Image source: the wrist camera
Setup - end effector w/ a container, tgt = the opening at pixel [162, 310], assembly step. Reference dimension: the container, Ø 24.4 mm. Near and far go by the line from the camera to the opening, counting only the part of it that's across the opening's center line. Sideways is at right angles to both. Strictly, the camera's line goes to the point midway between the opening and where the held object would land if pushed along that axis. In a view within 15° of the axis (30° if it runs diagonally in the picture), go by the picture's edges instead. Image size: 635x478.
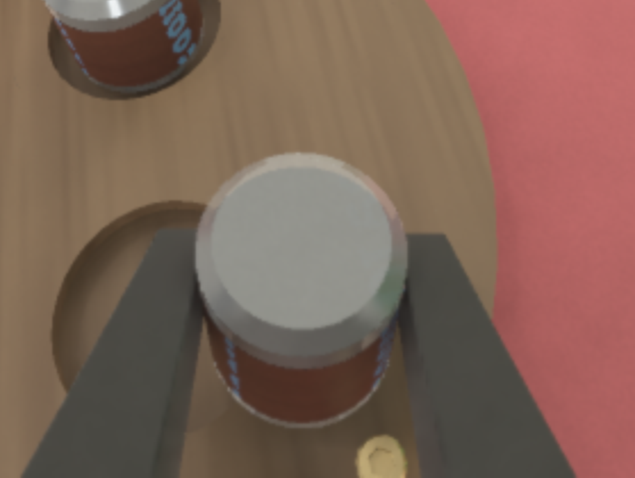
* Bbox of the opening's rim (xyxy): [52, 201, 274, 440]
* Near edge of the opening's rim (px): [214, 420]
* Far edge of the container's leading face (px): [263, 268]
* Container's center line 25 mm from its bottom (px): [301, 242]
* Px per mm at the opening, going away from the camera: 7.0
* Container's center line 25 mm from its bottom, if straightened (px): [280, 268]
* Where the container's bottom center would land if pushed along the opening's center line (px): [301, 336]

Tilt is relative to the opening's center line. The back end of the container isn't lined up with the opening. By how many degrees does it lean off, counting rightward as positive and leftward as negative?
+8°

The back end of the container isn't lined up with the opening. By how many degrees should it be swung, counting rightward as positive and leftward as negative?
-8°

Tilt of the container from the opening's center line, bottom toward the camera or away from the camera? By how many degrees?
Toward, 3°

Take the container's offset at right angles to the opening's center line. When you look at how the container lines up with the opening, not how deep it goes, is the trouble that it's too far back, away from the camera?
No

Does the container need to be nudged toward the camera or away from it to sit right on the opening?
Away from it
